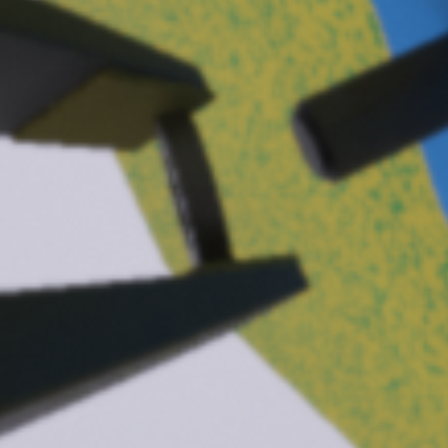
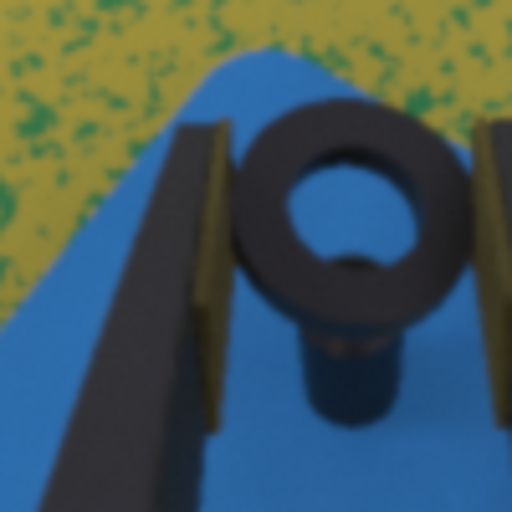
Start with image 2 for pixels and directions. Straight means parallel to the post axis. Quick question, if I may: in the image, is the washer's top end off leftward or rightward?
It is off 10° rightward.

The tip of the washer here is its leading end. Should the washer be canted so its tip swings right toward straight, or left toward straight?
Right

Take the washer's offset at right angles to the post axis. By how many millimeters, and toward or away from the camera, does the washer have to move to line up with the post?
1.9 mm toward the camera.

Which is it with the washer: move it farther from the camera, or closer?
Move it closer to the camera, 1.9 mm.
